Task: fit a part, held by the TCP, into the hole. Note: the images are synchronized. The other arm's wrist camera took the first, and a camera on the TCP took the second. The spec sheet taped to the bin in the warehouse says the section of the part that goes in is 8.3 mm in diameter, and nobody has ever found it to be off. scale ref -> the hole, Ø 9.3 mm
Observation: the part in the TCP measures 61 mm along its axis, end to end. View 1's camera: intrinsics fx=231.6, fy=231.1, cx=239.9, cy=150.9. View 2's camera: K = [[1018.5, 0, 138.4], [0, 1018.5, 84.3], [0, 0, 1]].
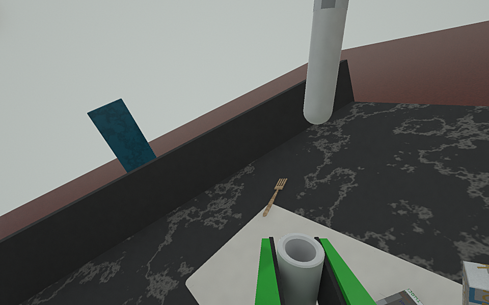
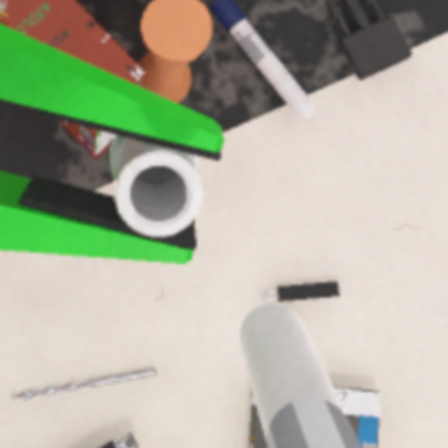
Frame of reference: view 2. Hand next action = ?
Move the part 10.5 mm left and 11.5 mm closer to the camera. Then push it straight in.
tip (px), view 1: [315, 123]
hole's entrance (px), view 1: [300, 247]
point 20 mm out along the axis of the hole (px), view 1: [307, 190]
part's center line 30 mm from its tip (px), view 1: [329, 11]
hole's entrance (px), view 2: [158, 194]
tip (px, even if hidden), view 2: [268, 325]
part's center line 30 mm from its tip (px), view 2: [309, 438]
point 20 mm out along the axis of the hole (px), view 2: [162, 228]
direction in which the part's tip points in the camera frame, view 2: [-0.01, -0.13, 0.99]
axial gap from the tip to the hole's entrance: 34.7 mm
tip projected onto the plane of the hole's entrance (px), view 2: [239, 246]
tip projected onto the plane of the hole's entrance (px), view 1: [304, 217]
